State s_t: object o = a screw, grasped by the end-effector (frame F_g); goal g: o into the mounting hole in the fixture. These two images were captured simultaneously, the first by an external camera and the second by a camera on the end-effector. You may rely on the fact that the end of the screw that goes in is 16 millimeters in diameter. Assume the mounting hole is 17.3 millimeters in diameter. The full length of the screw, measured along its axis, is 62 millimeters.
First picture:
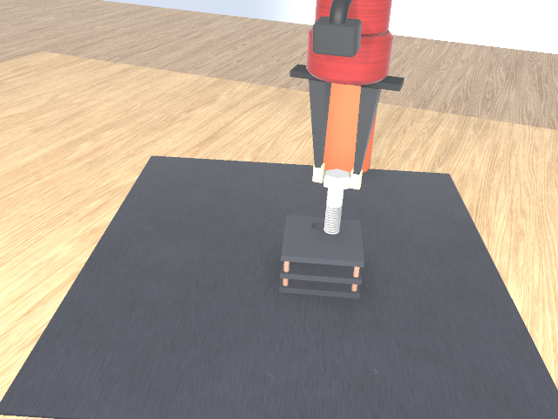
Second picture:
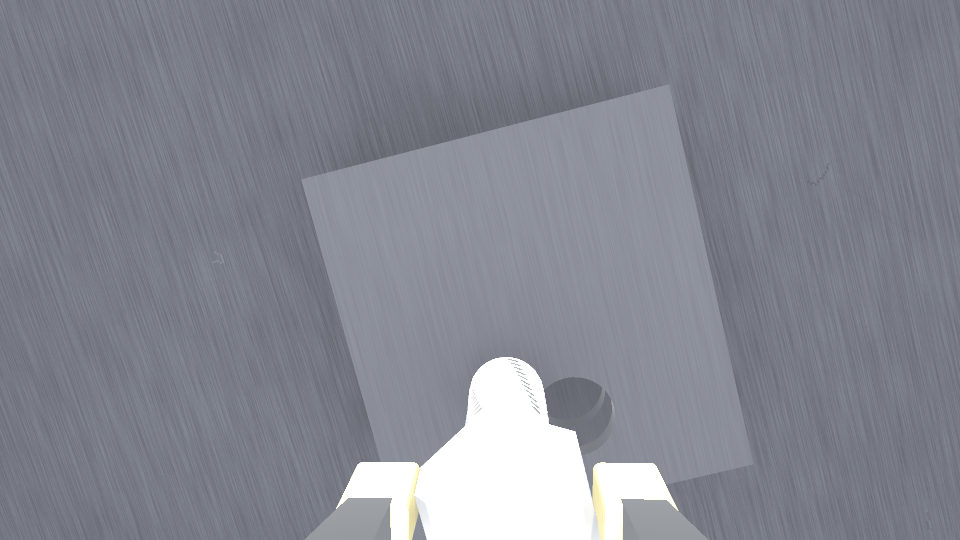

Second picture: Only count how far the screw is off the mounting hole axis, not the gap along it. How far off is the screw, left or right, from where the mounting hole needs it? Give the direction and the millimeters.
13.5 mm left
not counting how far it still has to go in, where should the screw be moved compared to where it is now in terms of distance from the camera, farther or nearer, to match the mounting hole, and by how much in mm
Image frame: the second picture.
farther, 7.5 mm
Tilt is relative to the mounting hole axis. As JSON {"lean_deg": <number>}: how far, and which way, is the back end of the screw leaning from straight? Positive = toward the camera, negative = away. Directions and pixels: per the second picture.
{"lean_deg": -2}
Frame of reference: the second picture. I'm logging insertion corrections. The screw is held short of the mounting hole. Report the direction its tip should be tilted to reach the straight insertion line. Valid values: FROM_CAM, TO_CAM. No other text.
FROM_CAM
